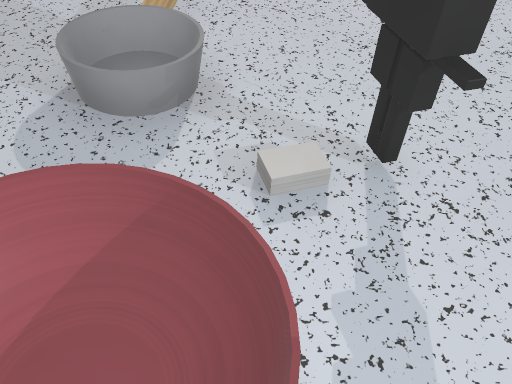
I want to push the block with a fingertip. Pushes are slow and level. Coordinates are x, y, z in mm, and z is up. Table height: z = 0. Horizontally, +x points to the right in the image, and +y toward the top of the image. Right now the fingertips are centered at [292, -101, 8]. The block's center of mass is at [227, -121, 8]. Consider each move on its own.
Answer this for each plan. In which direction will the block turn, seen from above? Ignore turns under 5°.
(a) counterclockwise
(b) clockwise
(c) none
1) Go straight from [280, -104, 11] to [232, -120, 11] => c
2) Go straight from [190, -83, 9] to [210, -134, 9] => a
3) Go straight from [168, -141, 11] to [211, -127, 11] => c
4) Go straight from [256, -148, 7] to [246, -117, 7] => a
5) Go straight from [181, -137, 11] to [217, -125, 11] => c
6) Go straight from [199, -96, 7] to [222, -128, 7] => a
